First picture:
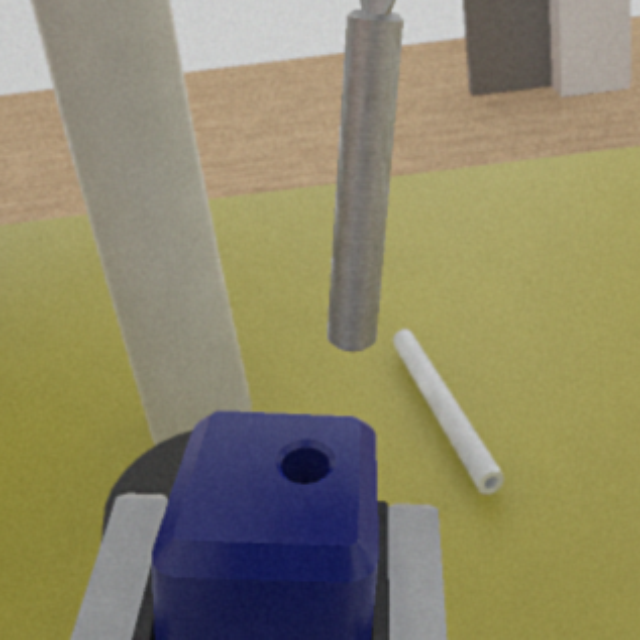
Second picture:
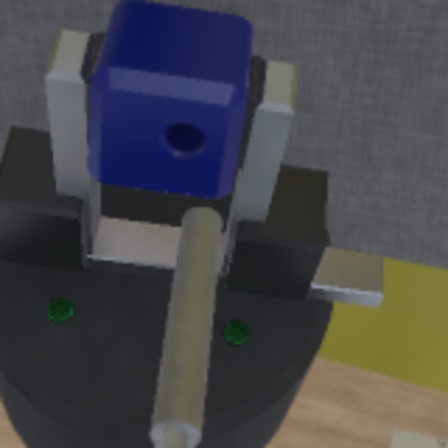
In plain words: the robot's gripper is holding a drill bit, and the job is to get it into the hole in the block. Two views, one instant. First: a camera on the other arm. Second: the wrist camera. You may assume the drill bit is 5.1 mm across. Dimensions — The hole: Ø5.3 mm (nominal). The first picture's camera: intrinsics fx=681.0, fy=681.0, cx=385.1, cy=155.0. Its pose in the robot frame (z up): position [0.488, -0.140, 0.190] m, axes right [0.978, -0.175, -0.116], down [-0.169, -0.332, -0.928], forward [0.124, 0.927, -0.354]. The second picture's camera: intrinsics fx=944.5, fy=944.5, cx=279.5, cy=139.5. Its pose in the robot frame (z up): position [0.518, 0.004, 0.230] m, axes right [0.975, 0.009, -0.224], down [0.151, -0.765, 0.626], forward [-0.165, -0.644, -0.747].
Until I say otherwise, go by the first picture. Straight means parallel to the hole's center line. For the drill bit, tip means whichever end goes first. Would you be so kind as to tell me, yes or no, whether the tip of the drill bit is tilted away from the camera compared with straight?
No

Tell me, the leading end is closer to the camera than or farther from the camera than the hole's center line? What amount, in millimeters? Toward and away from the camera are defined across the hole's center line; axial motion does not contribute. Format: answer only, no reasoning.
0.3 mm farther

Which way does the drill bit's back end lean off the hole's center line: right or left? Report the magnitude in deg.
0°

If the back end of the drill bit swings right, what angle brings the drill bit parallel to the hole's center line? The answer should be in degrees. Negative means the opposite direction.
0
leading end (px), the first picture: [351, 340]
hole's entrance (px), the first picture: [305, 460]
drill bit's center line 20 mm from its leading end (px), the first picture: [365, 151]
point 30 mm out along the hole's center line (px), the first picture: [317, 205]
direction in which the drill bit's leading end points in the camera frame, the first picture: [-0.08, 0.96, 0.28]
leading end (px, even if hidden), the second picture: [202, 219]
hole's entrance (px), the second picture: [183, 140]
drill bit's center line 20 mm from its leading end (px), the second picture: [187, 340]
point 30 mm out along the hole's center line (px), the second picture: [155, 307]
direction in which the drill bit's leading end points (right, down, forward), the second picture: [0.02, -0.61, 0.79]
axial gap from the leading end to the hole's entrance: 15.1 mm
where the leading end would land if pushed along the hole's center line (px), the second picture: [213, 142]
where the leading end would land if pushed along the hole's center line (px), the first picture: [343, 459]

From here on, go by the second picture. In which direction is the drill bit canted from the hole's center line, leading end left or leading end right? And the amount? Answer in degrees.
0°

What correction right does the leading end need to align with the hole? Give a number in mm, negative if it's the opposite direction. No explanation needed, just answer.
-4.1

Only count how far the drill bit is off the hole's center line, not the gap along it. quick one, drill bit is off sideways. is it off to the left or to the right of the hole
to the right
